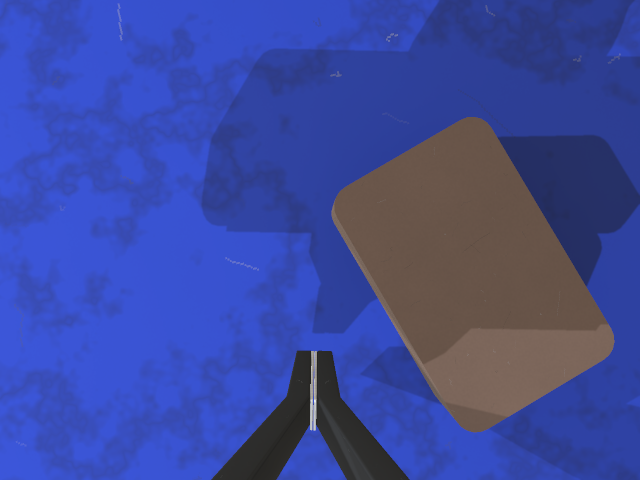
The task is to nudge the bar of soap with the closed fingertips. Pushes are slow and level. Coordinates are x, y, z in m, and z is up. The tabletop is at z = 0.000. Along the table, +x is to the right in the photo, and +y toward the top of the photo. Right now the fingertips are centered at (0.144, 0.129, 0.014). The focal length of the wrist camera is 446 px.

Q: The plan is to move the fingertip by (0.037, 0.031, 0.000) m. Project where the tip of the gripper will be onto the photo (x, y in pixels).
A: (423, 271)

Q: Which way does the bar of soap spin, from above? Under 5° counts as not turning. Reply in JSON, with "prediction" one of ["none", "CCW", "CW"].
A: {"prediction": "CW"}
